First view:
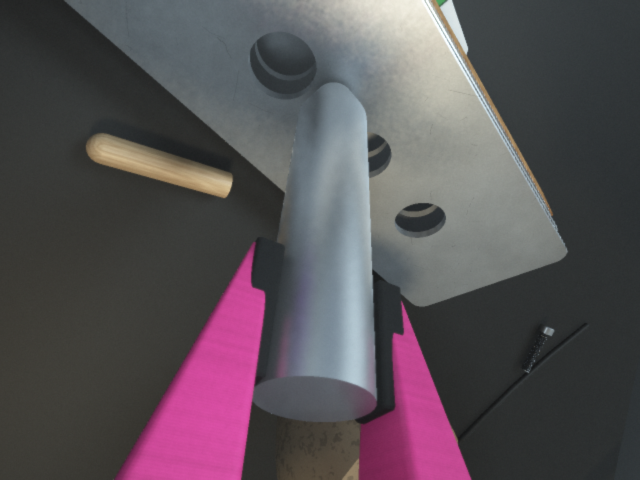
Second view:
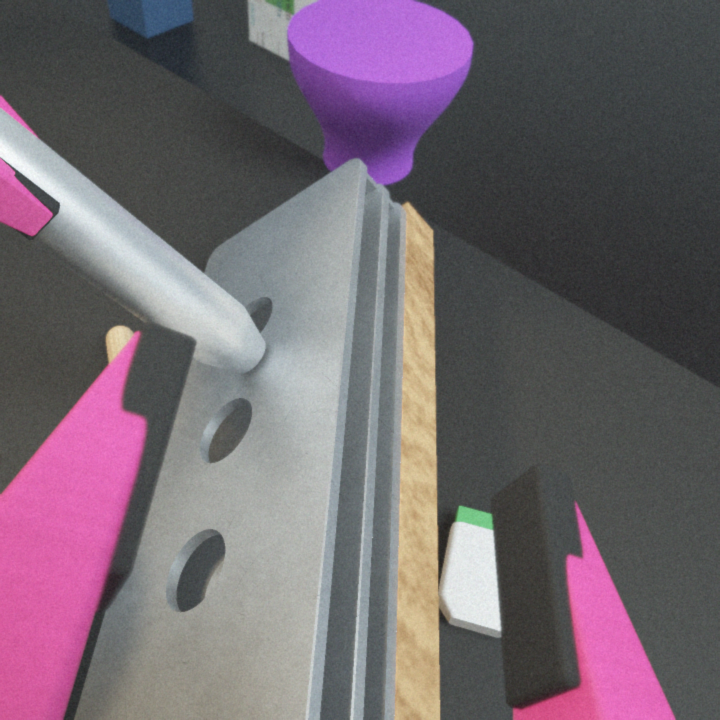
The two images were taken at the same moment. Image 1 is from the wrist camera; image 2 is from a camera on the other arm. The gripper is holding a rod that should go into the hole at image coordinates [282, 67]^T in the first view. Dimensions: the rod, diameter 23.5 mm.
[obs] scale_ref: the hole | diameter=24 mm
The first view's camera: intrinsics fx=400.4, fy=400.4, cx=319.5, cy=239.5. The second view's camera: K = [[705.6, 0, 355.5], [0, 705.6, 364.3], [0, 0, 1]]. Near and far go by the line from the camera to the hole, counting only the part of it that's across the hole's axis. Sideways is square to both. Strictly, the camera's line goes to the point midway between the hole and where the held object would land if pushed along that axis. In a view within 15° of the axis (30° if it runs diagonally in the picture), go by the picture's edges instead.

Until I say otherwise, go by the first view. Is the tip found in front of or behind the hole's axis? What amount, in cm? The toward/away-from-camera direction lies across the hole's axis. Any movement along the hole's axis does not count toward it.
behind, 0.79 cm
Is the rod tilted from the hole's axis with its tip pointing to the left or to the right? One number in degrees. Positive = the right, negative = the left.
0
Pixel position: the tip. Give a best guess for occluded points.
(333, 100)
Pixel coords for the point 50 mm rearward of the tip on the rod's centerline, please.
(327, 192)
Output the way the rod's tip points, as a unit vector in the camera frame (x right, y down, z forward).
[0.06, -0.75, 0.66]
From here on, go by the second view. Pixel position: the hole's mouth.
(248, 323)
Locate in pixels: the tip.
(250, 356)
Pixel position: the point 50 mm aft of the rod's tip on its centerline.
(134, 266)
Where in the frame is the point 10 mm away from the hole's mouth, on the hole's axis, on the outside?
(229, 307)
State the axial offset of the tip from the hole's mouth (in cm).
0.13 cm
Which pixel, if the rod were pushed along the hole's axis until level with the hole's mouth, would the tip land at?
(253, 358)
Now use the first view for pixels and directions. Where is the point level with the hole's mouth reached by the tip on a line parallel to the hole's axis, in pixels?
(333, 98)
